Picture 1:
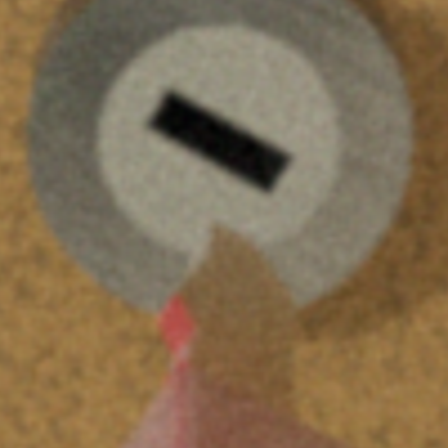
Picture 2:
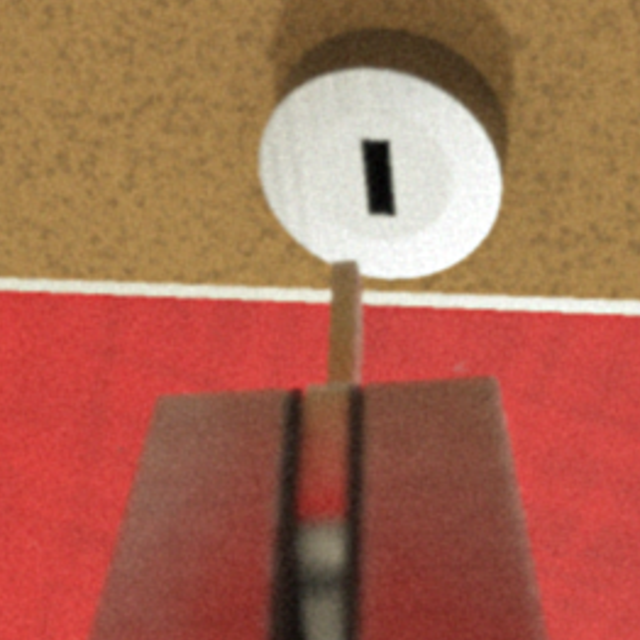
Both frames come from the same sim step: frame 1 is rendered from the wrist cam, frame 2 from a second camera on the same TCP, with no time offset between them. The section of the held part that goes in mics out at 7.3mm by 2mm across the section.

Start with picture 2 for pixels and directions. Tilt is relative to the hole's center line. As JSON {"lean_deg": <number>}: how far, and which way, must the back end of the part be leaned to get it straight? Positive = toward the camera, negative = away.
{"lean_deg": -7}
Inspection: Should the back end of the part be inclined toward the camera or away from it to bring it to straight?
The back end should be inclined 7° away from the camera.
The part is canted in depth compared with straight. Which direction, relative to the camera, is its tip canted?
Away from the camera
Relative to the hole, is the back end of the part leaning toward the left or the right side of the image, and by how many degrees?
Toward the right side, 8 degrees
